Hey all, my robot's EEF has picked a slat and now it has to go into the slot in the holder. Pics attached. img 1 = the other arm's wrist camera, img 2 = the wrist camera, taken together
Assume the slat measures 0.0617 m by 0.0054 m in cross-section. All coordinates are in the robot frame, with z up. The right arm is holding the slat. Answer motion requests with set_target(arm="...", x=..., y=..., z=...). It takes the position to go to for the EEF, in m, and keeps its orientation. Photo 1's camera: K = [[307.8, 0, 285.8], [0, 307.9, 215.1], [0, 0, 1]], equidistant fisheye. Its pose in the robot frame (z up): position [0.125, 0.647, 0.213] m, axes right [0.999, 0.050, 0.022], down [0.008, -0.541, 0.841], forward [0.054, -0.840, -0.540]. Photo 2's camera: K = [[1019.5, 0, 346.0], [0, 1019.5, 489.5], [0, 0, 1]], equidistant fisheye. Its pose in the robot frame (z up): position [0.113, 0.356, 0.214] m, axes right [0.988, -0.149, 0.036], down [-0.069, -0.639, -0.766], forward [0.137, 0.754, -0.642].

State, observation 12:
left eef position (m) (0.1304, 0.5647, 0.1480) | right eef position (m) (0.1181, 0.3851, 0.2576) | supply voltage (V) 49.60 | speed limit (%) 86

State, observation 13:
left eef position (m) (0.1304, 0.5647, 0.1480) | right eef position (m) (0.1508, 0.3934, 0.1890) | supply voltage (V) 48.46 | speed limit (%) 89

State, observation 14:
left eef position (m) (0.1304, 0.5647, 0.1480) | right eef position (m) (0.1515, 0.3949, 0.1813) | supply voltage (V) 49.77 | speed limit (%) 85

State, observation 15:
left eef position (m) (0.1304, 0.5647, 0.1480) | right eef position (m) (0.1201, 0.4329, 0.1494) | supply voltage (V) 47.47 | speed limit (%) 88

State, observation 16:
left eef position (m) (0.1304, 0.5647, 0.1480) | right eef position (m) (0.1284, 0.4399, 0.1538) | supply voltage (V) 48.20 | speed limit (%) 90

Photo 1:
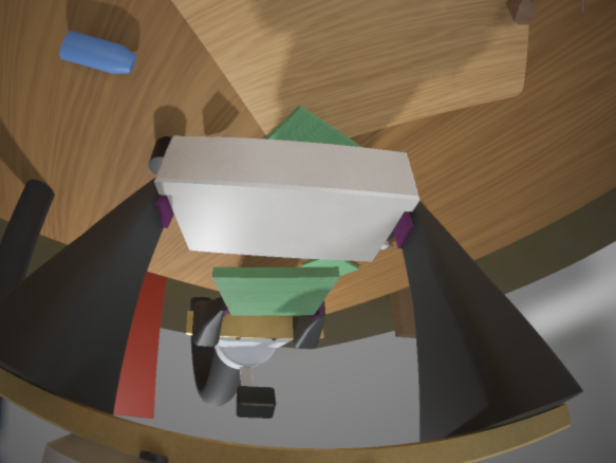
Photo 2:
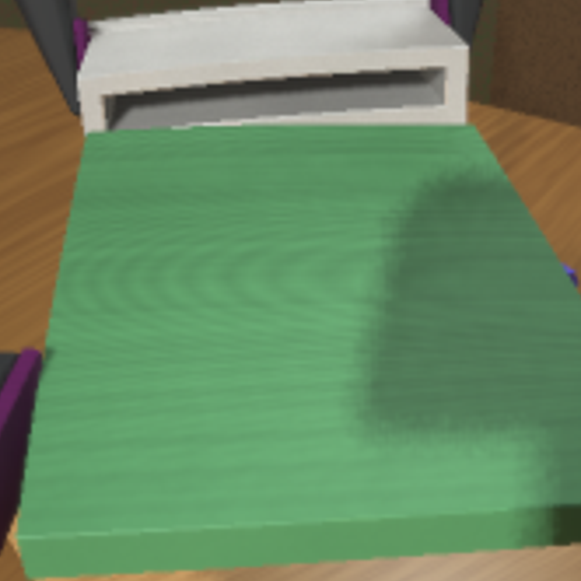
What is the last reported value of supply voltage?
48.20 V
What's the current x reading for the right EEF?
0.1284 m
